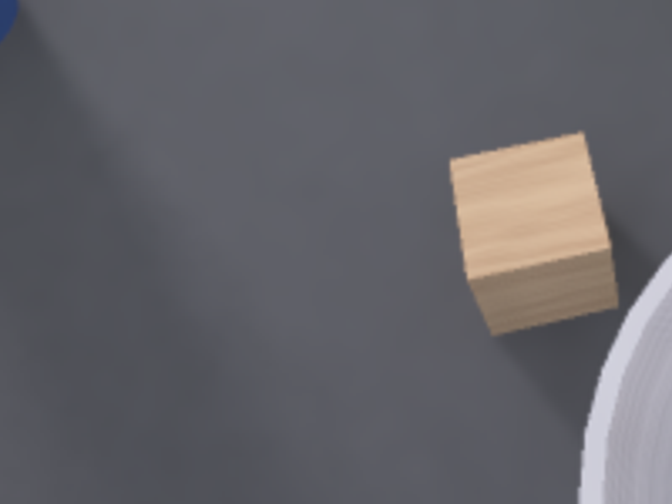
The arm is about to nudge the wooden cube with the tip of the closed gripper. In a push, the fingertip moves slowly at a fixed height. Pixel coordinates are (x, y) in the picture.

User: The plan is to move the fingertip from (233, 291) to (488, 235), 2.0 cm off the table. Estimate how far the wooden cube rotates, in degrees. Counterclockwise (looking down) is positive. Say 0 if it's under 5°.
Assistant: 0
